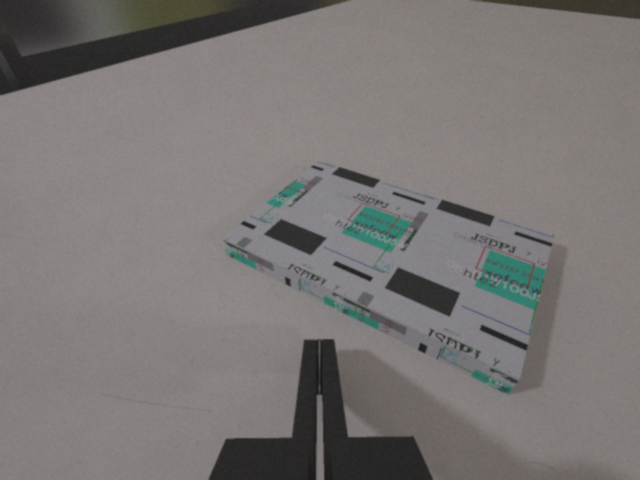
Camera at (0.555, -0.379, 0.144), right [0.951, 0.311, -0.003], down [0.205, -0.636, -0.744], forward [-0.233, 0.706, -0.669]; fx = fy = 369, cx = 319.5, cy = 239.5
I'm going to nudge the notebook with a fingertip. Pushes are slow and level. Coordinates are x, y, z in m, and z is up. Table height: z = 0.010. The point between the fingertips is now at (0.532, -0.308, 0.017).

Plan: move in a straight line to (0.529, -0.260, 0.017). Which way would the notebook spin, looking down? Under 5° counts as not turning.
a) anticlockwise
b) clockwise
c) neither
b

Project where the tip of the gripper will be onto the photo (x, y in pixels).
(346, 267)

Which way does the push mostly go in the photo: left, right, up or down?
up

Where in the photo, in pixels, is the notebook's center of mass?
(387, 245)

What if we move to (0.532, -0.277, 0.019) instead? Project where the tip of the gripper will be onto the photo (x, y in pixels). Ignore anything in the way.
(341, 292)

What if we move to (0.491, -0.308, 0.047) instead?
(208, 279)

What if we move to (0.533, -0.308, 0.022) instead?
(322, 352)

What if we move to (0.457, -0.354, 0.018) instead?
(67, 410)
